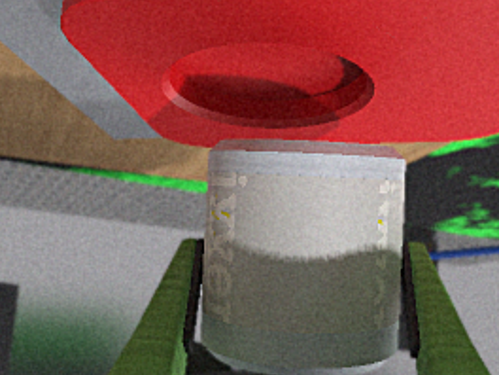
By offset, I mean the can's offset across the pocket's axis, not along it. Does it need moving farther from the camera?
Yes.
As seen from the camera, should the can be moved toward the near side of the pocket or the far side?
far
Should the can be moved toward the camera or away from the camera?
away from the camera
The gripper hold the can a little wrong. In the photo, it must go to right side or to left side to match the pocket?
Left side
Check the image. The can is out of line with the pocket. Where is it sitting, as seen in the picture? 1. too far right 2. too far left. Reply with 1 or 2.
1
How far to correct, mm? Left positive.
7 mm
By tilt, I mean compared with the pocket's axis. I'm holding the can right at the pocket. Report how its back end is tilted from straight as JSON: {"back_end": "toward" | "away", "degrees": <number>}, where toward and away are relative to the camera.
{"back_end": "away", "degrees": 16.4}
